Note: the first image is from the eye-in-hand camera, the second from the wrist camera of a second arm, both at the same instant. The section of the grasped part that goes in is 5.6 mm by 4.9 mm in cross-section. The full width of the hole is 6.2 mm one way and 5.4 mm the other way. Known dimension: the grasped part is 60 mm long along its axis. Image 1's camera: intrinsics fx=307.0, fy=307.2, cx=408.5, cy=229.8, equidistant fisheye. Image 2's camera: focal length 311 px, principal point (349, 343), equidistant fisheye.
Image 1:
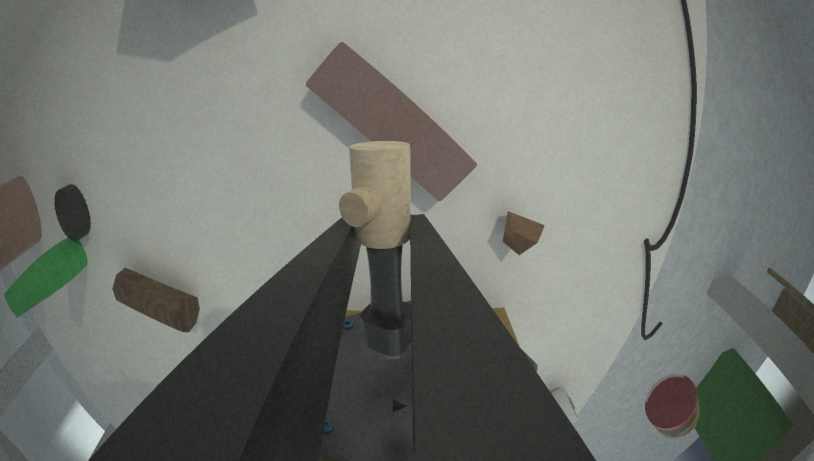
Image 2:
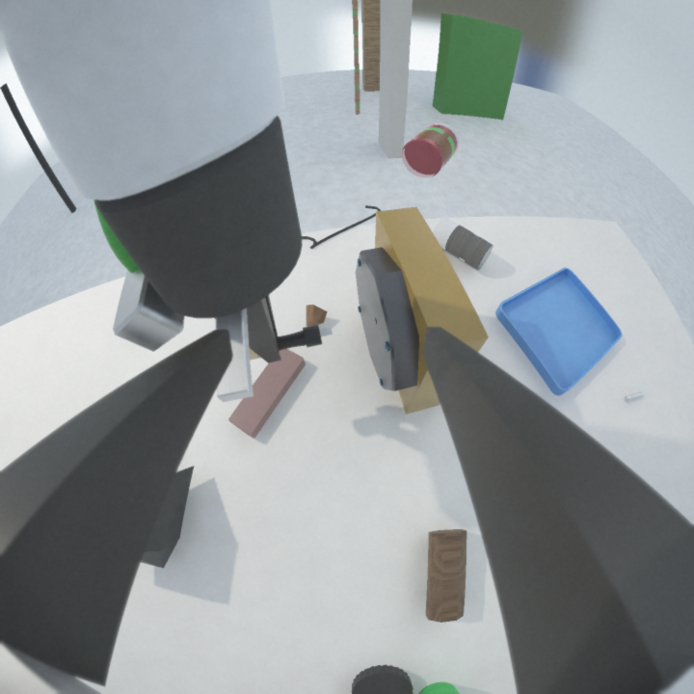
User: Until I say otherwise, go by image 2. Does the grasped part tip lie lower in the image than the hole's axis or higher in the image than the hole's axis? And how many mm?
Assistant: lower, 1.1 mm
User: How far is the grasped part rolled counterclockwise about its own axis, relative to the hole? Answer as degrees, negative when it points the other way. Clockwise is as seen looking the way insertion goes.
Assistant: -27
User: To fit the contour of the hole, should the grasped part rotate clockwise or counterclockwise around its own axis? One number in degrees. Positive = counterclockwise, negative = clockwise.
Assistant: 27
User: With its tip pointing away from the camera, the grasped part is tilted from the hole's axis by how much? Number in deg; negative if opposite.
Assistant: 0
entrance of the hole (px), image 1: (397, 406)
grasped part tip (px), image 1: (390, 355)
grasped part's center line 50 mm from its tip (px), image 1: (381, 192)
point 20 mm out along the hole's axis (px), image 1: (395, 373)
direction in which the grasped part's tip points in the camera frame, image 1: [0.01, 0.91, 0.42]
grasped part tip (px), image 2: (332, 331)
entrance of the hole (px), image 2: (376, 320)
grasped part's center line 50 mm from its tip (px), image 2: (254, 348)
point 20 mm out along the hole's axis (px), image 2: (345, 327)
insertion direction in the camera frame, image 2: [0.97, -0.21, 0.08]
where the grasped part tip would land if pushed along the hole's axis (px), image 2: (376, 322)
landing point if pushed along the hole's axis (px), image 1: (394, 405)
